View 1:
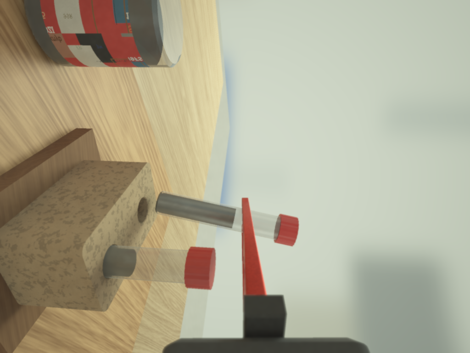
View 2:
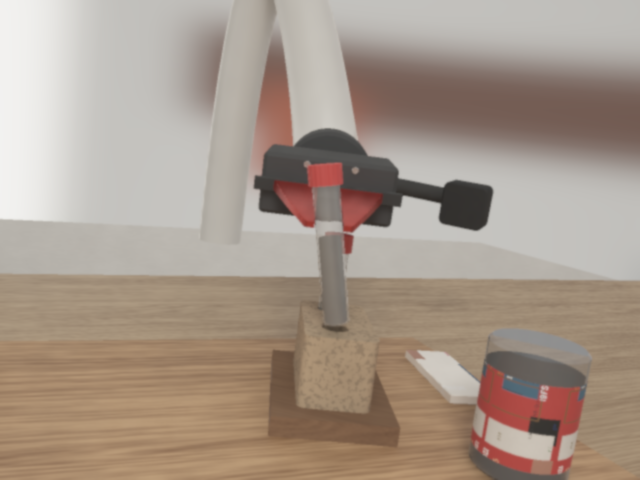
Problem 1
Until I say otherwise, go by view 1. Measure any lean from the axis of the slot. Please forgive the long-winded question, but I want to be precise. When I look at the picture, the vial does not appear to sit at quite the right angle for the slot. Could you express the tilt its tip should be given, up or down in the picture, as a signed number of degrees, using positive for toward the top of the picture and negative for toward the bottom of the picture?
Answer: -9°

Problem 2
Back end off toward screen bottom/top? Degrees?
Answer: Toward screen bottom, 9°

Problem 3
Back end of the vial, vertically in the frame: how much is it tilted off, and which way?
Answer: 9°, down

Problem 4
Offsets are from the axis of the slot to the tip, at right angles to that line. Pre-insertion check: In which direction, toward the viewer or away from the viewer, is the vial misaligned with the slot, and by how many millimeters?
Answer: Away from the viewer, 9 mm

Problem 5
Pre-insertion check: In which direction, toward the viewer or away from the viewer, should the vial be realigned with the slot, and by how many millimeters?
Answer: Toward the viewer, 9 mm

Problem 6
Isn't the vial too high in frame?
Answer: Yes

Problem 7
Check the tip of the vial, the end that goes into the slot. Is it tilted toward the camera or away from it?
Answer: Toward the camera

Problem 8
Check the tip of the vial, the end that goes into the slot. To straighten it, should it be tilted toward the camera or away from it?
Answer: Away from it
